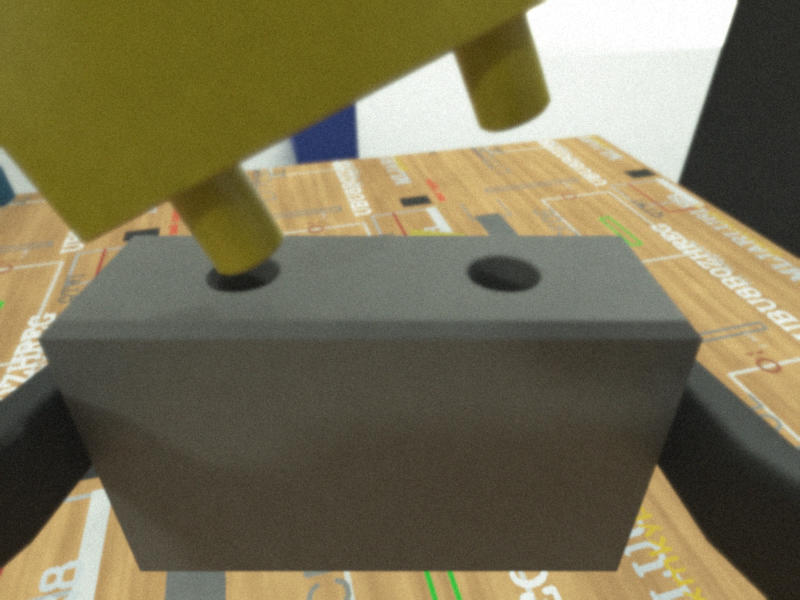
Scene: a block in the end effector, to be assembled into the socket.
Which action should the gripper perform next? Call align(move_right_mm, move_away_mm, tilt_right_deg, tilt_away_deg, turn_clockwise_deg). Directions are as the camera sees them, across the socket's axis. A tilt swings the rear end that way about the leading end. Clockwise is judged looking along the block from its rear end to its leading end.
align(-1.8, 2.3, 24, 0, 15)

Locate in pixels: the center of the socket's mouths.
x=373, y=272

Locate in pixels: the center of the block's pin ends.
x=385, y=186

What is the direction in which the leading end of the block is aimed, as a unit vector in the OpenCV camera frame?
[0.40, 0.77, 0.50]

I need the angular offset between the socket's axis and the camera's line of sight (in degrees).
61°

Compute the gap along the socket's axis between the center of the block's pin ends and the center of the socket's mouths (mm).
13.0 mm

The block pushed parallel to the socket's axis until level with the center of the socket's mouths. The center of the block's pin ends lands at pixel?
x=386, y=280

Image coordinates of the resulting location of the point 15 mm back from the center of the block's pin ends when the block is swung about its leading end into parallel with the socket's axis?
x=382, y=47
